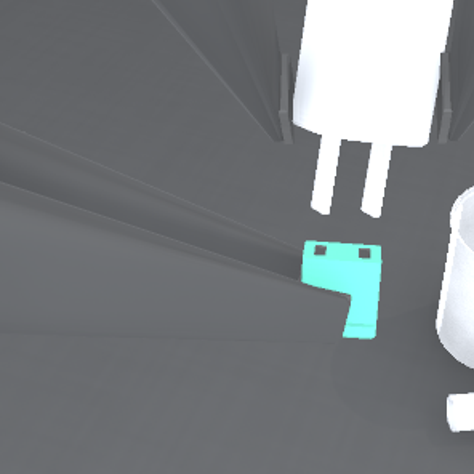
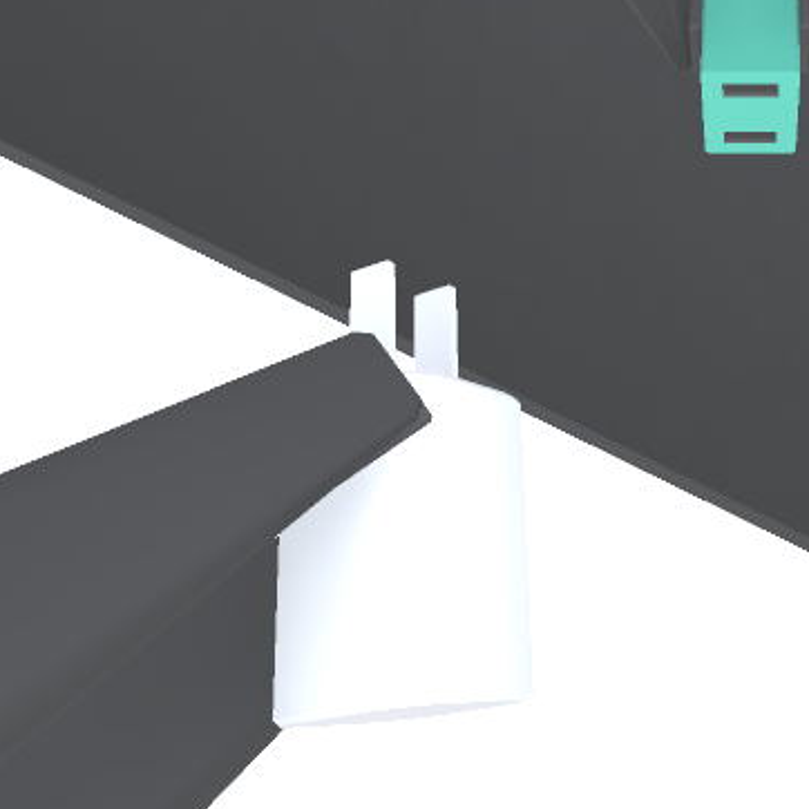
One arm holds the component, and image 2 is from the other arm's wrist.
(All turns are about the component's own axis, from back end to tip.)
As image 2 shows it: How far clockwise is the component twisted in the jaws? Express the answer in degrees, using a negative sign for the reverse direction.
-28

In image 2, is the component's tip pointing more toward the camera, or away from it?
Away

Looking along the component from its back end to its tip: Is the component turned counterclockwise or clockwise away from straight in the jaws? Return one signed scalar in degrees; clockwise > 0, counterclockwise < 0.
-28
